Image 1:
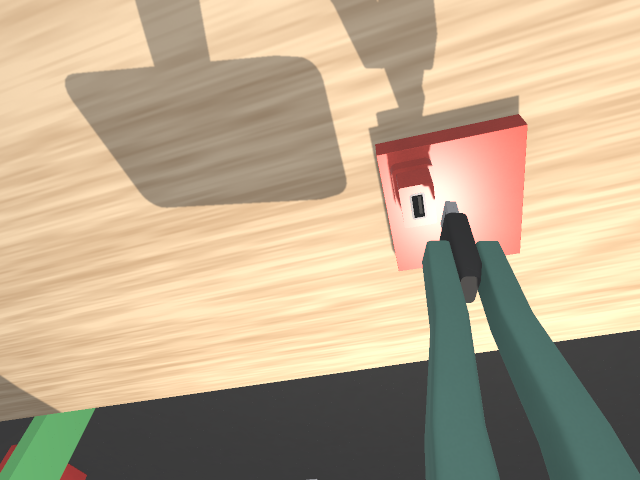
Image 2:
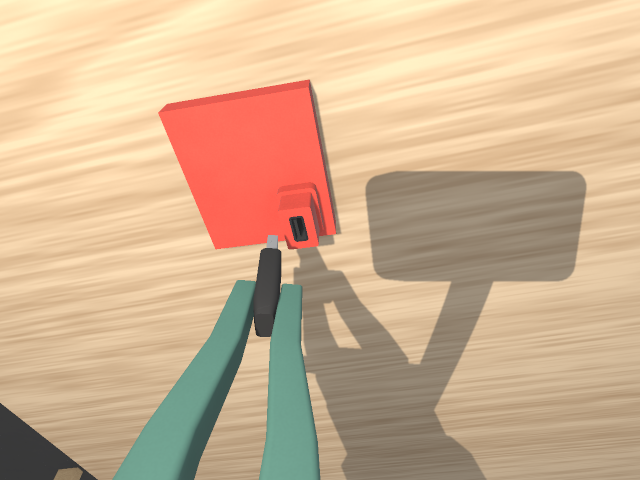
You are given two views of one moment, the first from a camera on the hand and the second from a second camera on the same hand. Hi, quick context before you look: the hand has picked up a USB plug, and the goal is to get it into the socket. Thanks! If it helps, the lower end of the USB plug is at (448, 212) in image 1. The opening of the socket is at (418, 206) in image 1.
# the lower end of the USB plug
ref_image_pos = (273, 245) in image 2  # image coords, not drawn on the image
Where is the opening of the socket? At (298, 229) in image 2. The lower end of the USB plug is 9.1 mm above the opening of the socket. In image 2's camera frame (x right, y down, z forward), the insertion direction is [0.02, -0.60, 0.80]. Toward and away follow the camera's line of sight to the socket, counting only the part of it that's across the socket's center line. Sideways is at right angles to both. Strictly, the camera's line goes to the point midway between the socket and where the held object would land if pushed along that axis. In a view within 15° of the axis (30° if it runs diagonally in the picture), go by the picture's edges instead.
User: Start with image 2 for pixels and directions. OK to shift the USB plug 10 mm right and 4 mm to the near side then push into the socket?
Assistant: No. Tilt the USB plug's back end 2.8 deg left, pivoting on its tip. Turn it 14.0 deg counterclockwise, as seen from its back end. Then make that move, and push it straight in.
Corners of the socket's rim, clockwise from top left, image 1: (411, 196), (422, 194), (425, 216), (414, 218)
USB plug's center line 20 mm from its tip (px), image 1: (455, 242)
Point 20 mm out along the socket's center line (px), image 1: (425, 234)
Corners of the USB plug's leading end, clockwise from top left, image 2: (267, 234), (278, 235), (278, 255), (268, 255)
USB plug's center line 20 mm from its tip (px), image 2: (269, 276)
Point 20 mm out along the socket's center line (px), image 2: (295, 256)
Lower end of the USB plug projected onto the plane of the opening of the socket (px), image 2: (275, 233)
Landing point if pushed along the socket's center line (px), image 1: (444, 200)
